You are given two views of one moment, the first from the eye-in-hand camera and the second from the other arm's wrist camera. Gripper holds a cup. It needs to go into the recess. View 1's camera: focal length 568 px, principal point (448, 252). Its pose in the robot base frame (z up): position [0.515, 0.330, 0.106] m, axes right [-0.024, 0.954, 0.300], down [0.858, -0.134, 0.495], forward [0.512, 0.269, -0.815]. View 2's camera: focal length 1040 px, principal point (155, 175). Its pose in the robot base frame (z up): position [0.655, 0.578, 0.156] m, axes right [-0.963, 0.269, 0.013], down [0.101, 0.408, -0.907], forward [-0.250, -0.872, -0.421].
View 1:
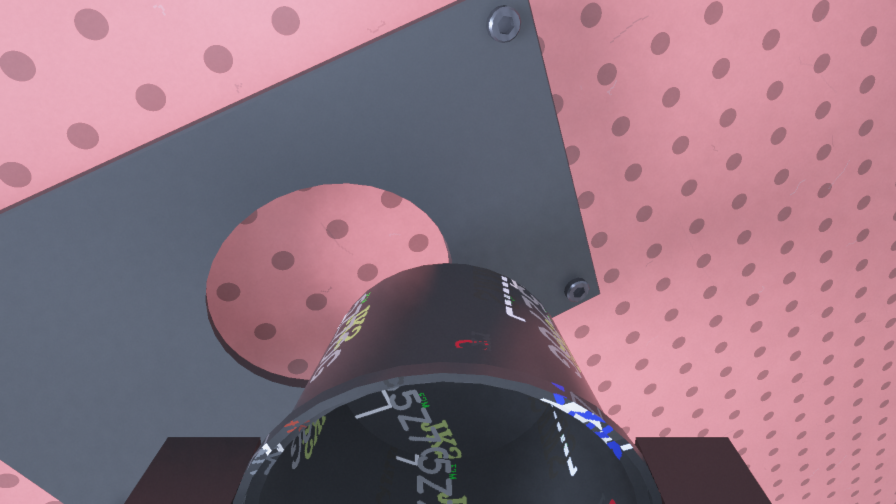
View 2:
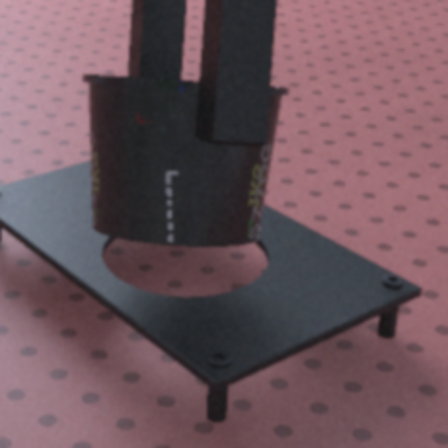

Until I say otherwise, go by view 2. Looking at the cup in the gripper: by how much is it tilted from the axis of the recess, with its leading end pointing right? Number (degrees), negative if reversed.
-2
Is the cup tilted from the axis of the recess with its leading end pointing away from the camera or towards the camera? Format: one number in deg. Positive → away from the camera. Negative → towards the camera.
-19
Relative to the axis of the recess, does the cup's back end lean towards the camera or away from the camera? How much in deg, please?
away, 19 degrees
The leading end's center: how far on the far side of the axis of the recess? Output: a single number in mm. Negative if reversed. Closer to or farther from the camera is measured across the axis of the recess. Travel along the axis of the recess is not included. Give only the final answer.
-18.8
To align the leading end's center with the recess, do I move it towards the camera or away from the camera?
away
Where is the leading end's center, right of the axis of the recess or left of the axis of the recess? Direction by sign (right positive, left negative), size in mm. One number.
-2.7
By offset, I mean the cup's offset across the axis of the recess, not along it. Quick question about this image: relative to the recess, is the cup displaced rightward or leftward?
It's displaced leftward.
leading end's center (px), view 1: (447, 368)
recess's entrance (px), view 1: (337, 296)
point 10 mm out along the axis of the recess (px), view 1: (345, 328)
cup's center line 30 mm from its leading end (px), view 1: (447, 498)
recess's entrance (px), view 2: (185, 252)
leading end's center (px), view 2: (175, 232)
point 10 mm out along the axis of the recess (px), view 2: (186, 220)
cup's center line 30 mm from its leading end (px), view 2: (183, 114)
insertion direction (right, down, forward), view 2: [-0.01, 0.91, 0.42]
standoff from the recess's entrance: 16.2 mm
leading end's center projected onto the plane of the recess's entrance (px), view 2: (174, 287)
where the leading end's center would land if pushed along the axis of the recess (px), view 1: (424, 316)
